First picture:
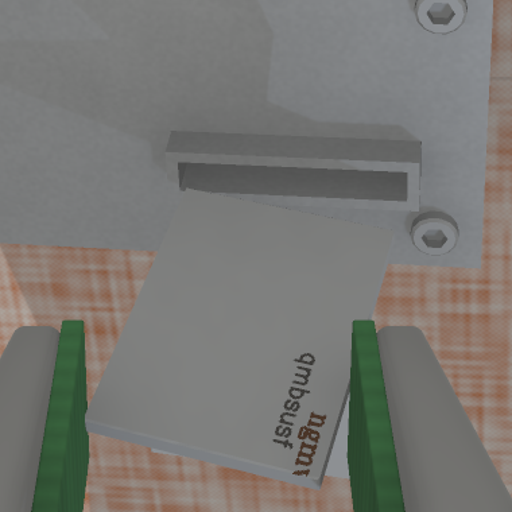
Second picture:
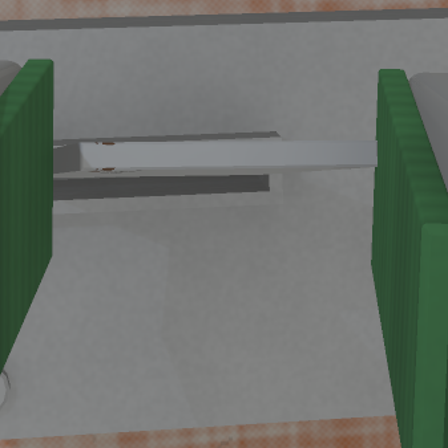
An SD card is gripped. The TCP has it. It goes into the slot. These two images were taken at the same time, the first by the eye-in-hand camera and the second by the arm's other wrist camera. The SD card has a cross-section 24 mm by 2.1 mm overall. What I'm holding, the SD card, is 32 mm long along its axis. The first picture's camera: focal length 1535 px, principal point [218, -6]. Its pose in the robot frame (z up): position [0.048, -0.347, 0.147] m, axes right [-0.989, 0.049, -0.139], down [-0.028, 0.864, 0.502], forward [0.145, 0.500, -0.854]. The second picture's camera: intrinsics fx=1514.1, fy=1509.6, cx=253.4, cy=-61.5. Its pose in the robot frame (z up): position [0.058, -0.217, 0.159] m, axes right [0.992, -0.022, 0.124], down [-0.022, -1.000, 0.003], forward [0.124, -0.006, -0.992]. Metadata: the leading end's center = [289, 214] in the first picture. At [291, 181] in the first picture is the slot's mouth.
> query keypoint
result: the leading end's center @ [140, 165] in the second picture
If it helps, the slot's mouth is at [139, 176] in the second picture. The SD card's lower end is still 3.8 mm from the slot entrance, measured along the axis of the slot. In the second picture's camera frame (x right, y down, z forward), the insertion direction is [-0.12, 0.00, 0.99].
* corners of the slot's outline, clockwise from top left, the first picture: [177, 162], [407, 172], [407, 201], [179, 190]
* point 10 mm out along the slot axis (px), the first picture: [282, 238]
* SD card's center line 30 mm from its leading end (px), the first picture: [205, 437]
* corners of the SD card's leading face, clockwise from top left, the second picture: [17, 156], [258, 153], [259, 174], [16, 178]
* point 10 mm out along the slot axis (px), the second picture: [145, 193]
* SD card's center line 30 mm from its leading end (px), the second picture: [227, 155]
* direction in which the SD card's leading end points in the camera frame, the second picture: [-0.30, 0.17, 0.94]
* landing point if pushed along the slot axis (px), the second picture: [139, 159]
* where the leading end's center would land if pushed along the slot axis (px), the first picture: [292, 193]

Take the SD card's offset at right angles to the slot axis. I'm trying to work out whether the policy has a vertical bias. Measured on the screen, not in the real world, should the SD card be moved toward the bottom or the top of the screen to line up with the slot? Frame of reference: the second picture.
Bottom

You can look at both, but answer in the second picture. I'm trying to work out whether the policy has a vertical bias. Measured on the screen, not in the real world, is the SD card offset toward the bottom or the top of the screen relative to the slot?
Top

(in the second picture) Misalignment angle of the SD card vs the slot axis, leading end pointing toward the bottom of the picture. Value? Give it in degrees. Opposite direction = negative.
10

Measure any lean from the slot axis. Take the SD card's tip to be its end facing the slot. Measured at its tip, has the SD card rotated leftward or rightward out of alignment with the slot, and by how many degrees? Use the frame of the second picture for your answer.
Leftward, 10°

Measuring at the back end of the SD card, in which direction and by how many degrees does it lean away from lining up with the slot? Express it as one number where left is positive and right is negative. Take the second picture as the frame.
-10°

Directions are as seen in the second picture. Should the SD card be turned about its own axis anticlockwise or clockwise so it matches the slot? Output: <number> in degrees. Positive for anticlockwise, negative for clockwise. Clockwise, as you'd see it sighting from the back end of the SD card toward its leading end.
2
